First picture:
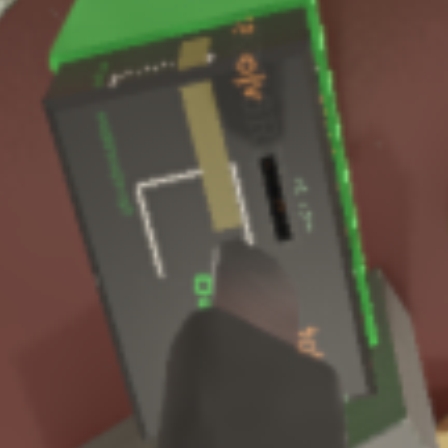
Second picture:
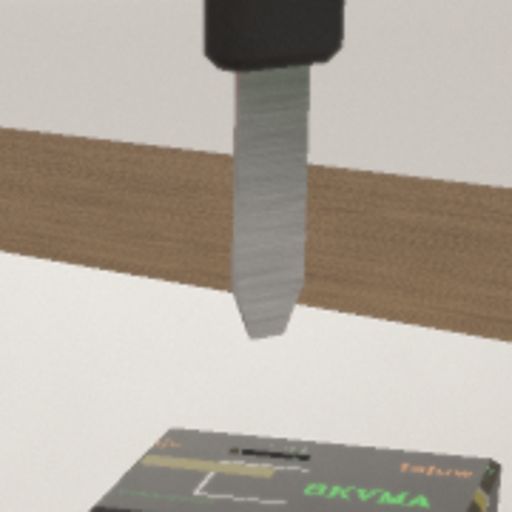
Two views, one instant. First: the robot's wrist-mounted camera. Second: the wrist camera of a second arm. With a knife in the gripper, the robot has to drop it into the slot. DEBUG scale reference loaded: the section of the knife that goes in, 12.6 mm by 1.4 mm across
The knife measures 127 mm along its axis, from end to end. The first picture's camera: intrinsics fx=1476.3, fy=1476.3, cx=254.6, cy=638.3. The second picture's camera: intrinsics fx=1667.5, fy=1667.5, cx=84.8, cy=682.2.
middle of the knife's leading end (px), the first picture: (255,249)
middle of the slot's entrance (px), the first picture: (275,199)
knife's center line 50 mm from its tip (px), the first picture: (255,396)
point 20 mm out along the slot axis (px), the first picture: (277,242)
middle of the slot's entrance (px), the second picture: (269,454)
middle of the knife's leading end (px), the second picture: (266,337)
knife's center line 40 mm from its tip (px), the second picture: (272,74)
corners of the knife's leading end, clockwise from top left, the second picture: (249,339), (281,333), (284,334), (251,340)
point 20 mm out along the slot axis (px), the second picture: (272,337)
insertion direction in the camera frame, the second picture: [0.03, 0.88, 0.47]
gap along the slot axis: 2.1 cm
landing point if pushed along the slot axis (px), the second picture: (264,460)
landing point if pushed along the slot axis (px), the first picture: (255,203)
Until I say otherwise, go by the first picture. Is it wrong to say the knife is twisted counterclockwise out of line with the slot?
No
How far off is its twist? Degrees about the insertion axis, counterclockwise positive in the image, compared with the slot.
+49
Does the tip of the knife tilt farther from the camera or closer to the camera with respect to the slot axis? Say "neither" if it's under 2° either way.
neither
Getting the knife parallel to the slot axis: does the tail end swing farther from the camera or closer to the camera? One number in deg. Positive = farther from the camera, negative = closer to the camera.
0
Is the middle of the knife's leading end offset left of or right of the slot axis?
left
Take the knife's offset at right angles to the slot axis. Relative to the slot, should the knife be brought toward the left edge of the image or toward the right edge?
It should be brought toward the right edge.
